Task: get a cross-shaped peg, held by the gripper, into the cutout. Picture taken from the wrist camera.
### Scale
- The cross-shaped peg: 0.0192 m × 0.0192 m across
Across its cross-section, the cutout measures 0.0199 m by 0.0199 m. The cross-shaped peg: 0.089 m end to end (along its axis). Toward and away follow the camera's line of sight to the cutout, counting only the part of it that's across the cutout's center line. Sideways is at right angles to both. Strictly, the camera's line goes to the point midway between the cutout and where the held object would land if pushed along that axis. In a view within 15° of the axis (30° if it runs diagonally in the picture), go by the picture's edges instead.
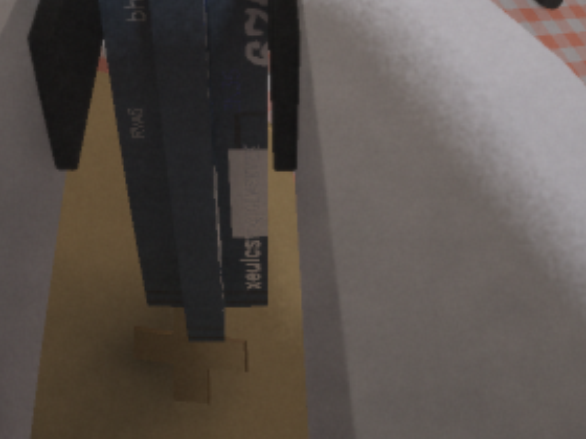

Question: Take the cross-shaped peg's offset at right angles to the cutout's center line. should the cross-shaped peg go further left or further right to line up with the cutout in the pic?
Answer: further right
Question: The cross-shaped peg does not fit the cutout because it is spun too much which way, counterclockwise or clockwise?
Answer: clockwise
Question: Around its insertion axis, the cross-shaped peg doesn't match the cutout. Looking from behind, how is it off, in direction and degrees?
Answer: Clockwise by 3°
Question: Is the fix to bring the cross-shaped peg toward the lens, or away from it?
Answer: Toward the lens, 4.5 mm.
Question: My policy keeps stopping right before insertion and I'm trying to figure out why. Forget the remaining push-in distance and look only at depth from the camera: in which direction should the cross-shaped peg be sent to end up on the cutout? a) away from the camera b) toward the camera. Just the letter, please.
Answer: b
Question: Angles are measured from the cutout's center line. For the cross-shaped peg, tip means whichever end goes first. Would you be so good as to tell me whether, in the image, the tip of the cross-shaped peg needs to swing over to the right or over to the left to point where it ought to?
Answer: It needs to swing 20° over to the left.
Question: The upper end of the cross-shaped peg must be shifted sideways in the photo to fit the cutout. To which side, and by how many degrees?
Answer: Right, 20°
